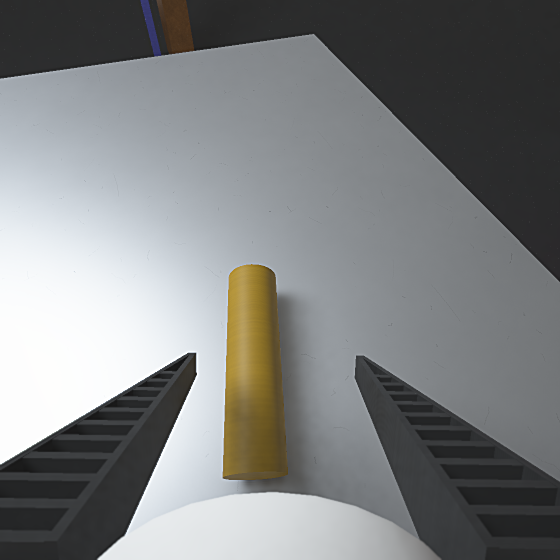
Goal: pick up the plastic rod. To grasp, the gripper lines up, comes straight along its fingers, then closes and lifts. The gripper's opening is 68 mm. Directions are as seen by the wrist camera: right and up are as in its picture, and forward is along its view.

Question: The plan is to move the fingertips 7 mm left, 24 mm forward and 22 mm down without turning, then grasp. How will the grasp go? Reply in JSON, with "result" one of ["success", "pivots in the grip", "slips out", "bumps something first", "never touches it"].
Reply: {"result": "success"}

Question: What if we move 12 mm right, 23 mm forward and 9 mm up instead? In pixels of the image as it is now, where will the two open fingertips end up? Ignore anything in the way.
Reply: [232, 334] and [370, 337]

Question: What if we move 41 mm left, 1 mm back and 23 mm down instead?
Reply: [98, 418] and [258, 420]
